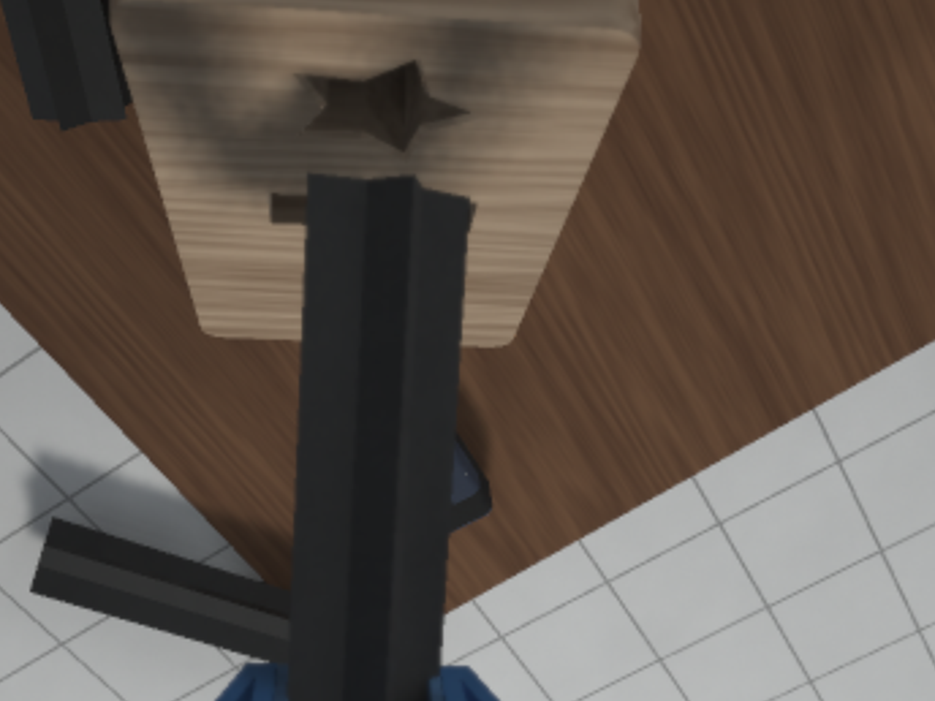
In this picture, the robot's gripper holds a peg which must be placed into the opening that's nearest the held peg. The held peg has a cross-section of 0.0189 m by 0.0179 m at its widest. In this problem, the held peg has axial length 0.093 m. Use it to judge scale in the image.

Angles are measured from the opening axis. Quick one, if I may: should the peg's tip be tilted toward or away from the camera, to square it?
Away
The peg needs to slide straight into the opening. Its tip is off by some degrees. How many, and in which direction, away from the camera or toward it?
14.3 degrees, toward the camera.
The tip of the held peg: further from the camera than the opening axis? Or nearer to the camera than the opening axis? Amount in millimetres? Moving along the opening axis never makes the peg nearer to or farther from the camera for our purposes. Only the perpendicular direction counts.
Nearer, 1.7 mm
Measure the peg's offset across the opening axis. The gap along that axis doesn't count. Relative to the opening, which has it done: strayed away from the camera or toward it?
toward
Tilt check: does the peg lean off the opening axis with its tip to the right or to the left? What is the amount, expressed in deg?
Right, 2.5 deg
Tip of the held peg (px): (381, 190)
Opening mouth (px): (380, 111)
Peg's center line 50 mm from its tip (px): (359, 634)
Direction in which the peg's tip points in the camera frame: [0.06, -0.98, -0.18]
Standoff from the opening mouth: 9.9 mm
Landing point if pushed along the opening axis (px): (382, 104)
